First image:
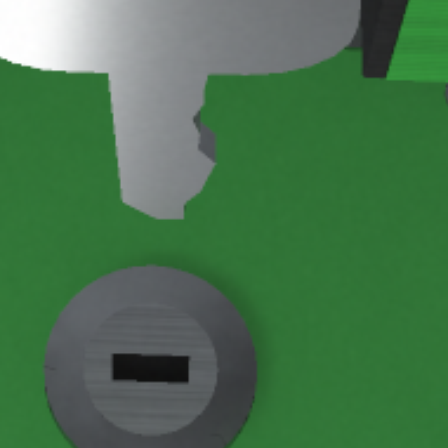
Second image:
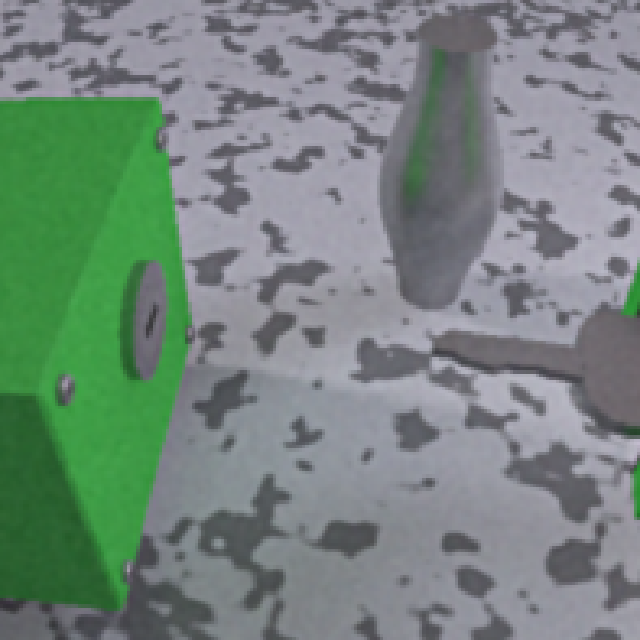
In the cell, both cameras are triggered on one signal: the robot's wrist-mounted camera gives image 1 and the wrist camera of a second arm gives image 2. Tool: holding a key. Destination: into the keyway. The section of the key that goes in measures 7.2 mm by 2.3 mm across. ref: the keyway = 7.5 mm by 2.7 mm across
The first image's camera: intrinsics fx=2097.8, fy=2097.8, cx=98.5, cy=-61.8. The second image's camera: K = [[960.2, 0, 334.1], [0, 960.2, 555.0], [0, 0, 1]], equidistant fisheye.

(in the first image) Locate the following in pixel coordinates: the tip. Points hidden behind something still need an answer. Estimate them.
(170, 205)
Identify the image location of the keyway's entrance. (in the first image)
(150, 368)
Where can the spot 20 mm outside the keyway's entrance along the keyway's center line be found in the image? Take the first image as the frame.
(153, 309)
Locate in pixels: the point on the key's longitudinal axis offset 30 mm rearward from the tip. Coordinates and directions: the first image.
(159, 19)
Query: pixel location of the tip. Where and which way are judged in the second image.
(432, 347)
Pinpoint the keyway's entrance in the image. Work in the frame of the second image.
(151, 320)
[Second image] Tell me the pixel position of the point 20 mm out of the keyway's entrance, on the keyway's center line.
(266, 328)
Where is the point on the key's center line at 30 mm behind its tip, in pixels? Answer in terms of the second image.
(604, 370)
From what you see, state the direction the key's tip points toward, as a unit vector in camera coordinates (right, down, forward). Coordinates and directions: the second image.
[-0.99, -0.10, -0.04]
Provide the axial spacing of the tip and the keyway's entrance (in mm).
48.0 mm
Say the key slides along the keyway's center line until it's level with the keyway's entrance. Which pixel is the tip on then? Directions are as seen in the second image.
(150, 324)
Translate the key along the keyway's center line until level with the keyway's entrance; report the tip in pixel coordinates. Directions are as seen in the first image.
(159, 368)
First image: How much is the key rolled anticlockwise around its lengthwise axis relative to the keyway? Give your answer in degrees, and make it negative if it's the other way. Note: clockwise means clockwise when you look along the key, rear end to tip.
0
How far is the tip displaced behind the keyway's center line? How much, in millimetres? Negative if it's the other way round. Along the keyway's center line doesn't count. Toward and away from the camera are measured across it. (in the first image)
0.0
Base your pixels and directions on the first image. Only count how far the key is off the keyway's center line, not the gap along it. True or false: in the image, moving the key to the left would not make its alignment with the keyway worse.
True
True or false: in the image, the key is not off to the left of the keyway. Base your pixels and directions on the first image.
True
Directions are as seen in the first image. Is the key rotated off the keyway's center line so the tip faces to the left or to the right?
right
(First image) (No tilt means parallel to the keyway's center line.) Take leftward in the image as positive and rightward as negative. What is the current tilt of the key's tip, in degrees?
-3°
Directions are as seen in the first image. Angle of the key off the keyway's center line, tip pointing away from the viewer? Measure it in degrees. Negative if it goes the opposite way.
-4
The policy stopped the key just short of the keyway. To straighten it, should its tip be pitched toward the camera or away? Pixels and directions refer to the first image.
Its tip should be pitched away from the camera.
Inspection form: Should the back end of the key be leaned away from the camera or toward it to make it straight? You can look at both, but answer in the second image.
The back end should be leaned 5° toward the camera.
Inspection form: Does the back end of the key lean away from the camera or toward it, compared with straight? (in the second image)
The back end leans 5° away from the camera.
